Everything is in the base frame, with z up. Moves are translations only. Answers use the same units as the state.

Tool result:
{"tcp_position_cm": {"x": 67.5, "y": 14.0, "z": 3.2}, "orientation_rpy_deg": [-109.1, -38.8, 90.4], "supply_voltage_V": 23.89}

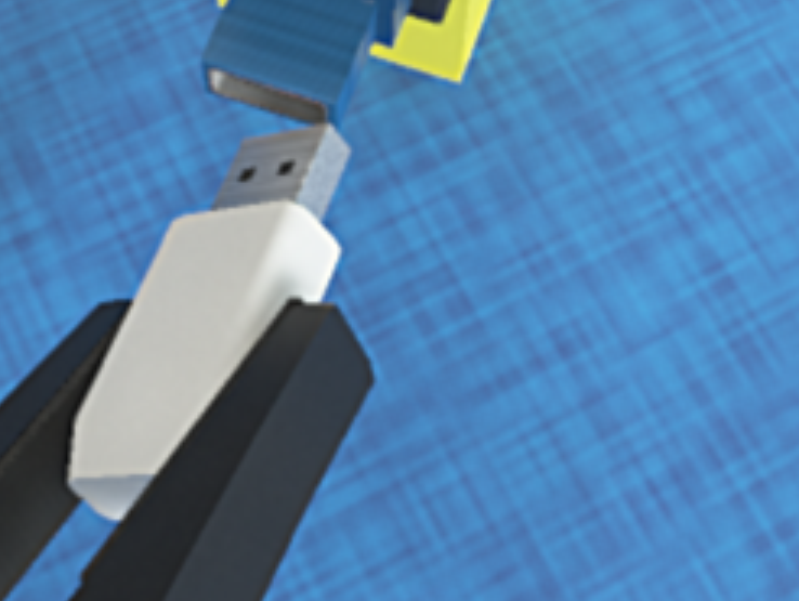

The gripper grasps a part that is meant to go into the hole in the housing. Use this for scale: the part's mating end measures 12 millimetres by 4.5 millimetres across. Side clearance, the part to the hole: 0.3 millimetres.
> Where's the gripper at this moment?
{"x": 67.5, "y": 14.0, "z": 3.2}

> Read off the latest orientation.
[-109.1, -38.8, 90.4]
